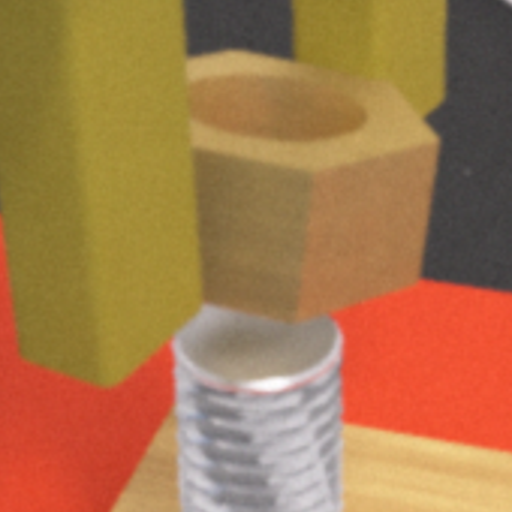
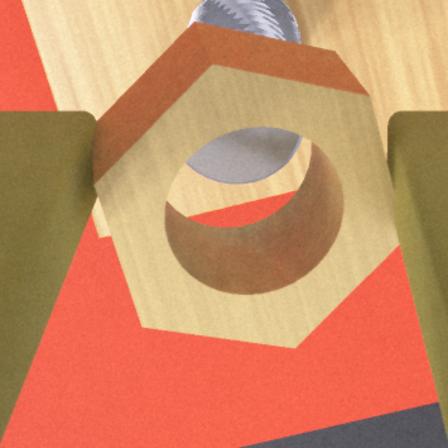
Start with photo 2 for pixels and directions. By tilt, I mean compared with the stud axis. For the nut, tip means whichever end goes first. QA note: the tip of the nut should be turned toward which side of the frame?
Right
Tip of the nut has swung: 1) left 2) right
1
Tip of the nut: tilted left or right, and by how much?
Left by 11°
